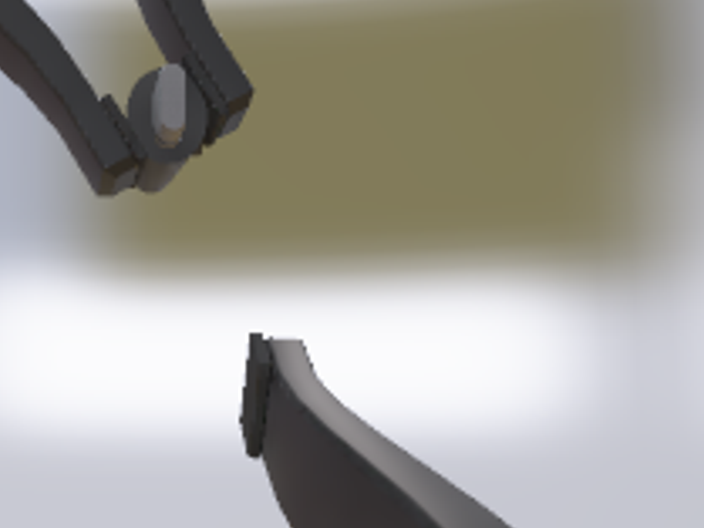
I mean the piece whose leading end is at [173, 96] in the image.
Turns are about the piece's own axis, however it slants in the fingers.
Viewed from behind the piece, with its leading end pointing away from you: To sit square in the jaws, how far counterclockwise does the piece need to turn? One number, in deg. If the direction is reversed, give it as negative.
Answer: -31
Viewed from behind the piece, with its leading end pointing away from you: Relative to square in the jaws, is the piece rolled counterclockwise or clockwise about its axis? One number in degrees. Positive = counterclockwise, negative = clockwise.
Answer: +31
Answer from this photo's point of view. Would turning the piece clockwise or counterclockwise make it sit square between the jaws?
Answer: Counterclockwise
